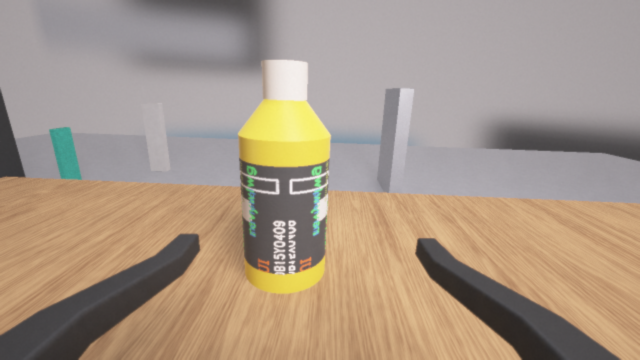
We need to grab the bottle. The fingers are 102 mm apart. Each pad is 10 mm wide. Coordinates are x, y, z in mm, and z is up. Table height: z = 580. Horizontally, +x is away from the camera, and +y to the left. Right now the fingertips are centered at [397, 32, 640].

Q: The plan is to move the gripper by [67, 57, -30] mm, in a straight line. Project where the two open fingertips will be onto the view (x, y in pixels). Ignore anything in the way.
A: [161, 229] and [303, 232]

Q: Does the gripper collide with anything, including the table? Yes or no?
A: Yes

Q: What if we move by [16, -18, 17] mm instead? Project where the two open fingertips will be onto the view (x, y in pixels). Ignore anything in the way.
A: [244, 198] and [445, 203]

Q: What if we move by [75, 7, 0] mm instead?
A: [232, 189] and [374, 192]

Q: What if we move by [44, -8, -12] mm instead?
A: [241, 224] and [403, 227]

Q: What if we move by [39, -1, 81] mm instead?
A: [217, 64] and [414, 71]

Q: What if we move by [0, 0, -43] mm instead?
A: [207, 318] and [405, 320]

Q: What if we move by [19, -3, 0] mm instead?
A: [220, 224] and [410, 228]
